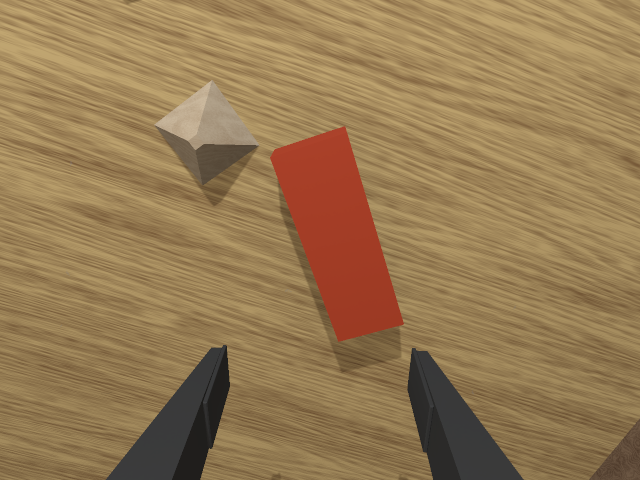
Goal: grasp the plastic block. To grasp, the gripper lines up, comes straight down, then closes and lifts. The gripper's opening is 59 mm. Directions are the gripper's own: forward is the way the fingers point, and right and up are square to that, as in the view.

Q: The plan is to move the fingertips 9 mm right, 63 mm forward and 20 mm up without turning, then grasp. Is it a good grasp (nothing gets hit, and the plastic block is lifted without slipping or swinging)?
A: Yes.

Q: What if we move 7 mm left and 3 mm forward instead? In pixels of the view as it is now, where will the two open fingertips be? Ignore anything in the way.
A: [208, 359] and [385, 362]

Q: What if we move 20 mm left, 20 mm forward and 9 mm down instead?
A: [187, 348] and [343, 350]

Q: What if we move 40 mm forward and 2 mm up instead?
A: [248, 297] and [391, 299]

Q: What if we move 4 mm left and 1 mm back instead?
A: [215, 367] and [397, 370]

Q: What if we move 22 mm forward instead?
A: [240, 326] and [398, 329]

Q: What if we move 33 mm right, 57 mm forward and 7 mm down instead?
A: [326, 296] and [456, 299]

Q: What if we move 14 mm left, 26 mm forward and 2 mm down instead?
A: [207, 324] and [361, 326]

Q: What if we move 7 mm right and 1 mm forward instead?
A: [249, 364] and [428, 367]
